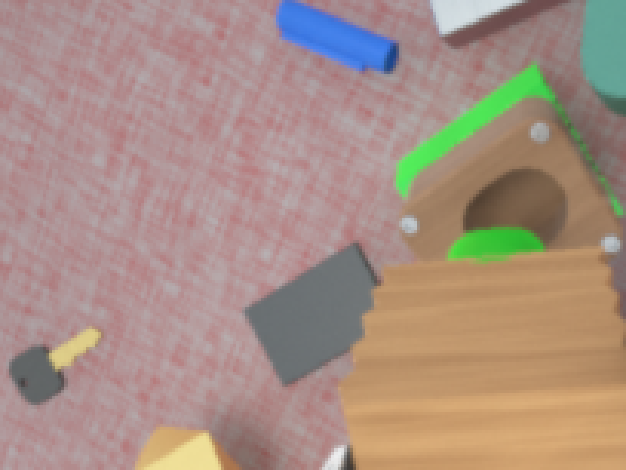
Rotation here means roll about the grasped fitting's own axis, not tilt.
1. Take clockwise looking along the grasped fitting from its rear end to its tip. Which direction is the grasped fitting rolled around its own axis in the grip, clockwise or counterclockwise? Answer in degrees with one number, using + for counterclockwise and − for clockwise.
-18

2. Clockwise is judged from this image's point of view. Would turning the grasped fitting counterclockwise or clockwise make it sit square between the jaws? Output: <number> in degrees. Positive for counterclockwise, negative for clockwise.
18

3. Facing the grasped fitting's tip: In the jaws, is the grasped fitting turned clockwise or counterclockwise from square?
Counterclockwise

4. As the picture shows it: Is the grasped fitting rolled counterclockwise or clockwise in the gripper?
Clockwise
